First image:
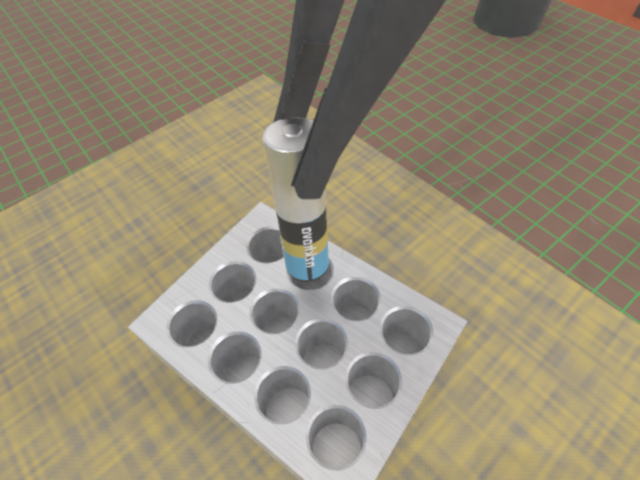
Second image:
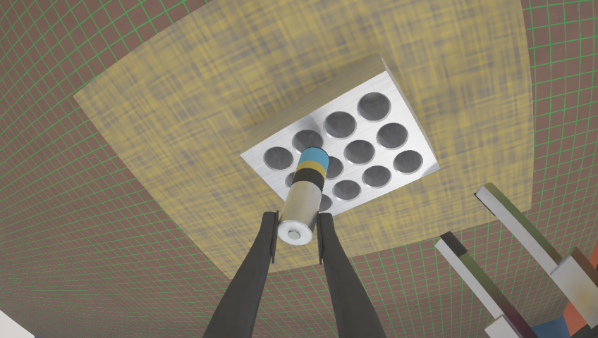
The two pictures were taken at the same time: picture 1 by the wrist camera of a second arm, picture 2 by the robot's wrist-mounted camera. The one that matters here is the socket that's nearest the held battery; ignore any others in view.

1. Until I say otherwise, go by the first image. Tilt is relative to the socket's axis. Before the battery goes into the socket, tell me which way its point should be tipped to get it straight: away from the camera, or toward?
Away
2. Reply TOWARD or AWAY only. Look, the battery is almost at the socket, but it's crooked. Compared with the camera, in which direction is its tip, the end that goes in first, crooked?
TOWARD
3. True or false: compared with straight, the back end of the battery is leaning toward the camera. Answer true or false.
false
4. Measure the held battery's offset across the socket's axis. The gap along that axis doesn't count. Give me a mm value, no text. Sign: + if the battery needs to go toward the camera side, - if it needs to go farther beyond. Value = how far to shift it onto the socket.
-5.6
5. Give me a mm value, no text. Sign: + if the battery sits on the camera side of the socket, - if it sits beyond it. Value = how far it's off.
5.6
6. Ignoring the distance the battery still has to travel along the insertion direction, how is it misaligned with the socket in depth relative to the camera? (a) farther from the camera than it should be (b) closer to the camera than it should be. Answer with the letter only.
b
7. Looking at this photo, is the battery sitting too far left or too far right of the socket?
It's sitting too far left.
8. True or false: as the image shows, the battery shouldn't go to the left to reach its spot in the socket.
True
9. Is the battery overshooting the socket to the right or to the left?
left
